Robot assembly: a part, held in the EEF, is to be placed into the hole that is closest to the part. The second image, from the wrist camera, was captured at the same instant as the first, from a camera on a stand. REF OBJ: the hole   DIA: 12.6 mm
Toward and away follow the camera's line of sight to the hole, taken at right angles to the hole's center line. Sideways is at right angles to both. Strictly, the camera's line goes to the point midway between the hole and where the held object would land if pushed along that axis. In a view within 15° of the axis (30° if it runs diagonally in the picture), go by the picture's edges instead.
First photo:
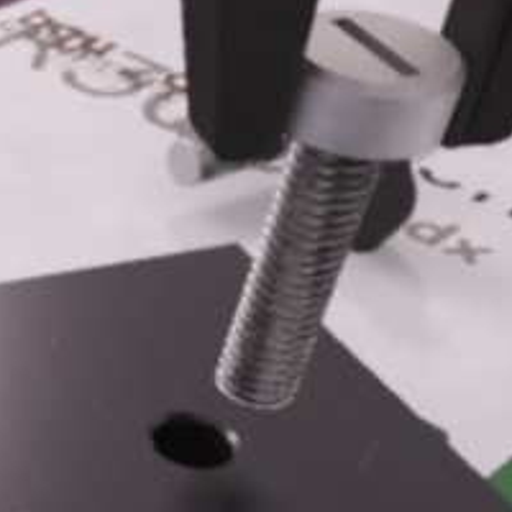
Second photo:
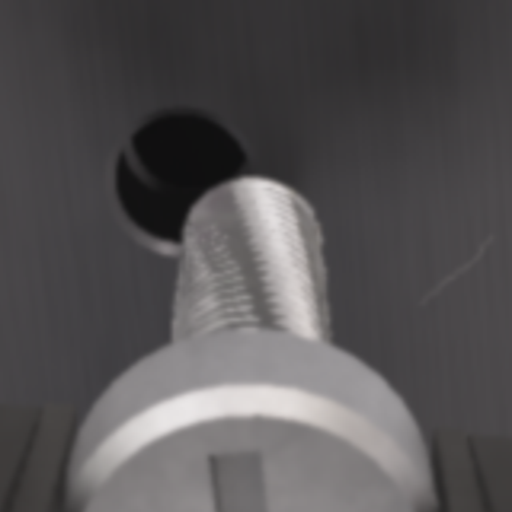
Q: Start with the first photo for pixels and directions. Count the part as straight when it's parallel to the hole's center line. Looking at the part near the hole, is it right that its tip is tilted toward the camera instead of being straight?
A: No
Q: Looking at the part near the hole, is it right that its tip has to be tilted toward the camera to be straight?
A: Yes
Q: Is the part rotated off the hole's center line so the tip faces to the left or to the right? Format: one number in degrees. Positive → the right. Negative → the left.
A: -2
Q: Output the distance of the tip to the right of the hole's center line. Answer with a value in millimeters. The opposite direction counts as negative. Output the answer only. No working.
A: +6
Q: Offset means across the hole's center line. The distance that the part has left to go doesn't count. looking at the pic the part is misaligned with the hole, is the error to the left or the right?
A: to the right
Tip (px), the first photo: (254, 387)
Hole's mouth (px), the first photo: (193, 439)
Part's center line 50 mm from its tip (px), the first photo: (360, 86)
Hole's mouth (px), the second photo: (182, 182)
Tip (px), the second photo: (251, 240)
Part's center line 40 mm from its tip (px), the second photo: (250, 452)
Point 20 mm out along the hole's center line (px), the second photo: (169, 250)
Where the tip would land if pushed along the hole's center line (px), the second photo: (253, 203)
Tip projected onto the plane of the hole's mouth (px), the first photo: (237, 443)
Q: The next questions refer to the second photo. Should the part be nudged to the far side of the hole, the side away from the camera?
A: No
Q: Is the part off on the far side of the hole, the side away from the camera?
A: Yes
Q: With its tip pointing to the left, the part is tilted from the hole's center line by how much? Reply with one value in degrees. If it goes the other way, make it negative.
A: +1
